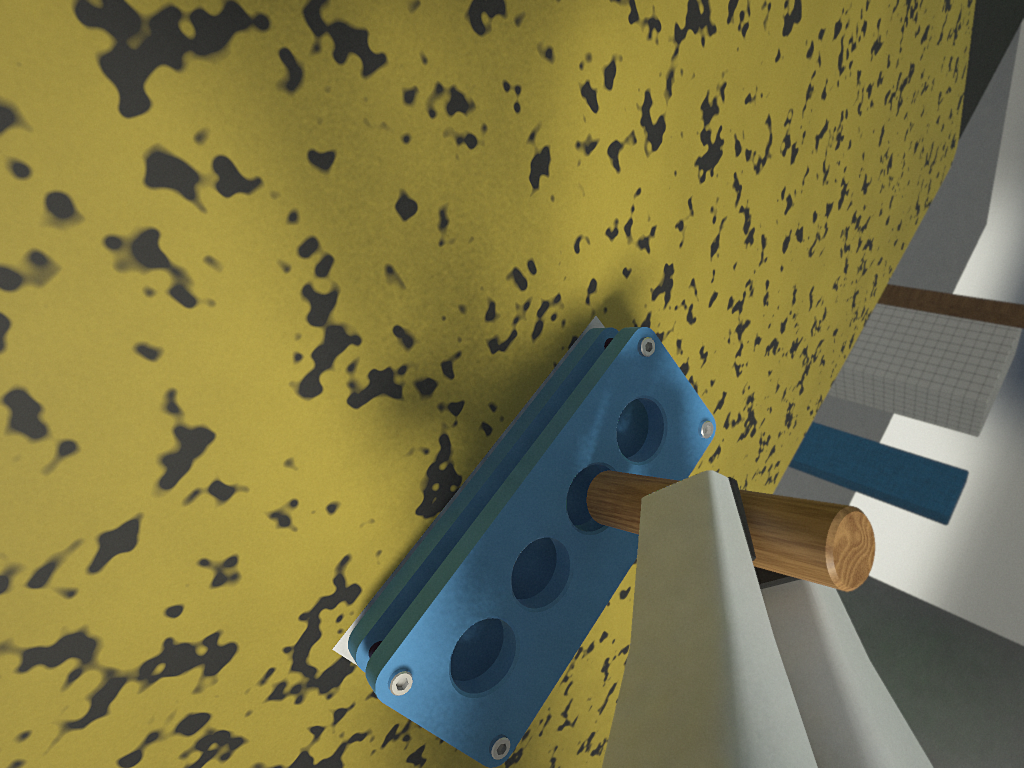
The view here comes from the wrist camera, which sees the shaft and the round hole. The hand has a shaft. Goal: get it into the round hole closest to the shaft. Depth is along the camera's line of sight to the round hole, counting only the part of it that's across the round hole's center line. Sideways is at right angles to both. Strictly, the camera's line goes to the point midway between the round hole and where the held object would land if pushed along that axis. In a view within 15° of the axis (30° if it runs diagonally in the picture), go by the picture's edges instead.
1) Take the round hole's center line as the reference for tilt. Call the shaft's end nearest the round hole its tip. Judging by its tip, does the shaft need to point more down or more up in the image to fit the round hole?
up
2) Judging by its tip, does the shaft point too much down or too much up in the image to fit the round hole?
down
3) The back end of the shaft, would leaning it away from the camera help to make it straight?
Yes
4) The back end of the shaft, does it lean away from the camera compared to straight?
No
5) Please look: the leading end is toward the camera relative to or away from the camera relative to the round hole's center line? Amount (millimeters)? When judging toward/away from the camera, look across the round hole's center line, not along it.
Away, 1.3 mm
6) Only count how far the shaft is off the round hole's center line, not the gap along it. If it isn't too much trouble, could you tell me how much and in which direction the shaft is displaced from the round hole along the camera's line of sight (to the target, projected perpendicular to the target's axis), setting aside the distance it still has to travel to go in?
1.3 mm away from the camera
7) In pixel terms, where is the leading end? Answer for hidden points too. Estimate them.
(606, 497)
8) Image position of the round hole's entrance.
(595, 498)
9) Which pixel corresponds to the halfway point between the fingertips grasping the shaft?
(721, 502)
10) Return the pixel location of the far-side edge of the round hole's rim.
(618, 507)
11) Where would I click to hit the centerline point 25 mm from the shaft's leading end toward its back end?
(676, 511)
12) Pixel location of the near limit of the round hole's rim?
(570, 489)
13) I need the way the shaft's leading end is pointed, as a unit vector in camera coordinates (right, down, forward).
[-0.51, 0.03, 0.86]
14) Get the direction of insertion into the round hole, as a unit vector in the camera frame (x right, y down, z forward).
[-0.53, -0.07, 0.85]
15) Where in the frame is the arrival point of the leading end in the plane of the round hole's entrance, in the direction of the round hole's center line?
(600, 495)
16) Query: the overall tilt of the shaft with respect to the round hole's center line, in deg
6°
